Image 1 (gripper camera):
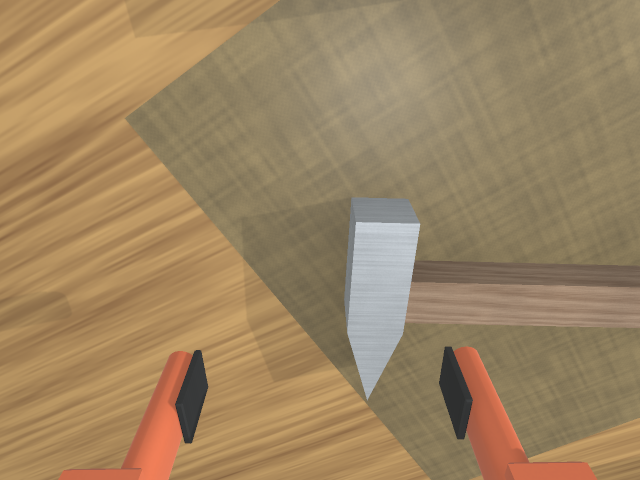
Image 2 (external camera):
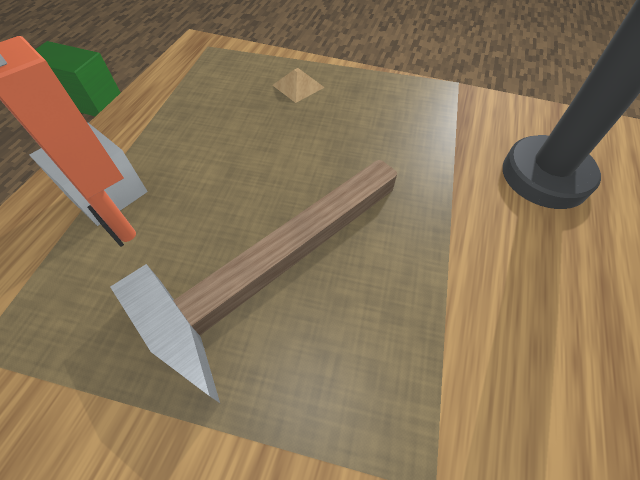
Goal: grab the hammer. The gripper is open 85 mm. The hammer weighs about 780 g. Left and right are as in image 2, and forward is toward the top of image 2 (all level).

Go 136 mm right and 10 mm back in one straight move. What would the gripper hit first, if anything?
Nothing
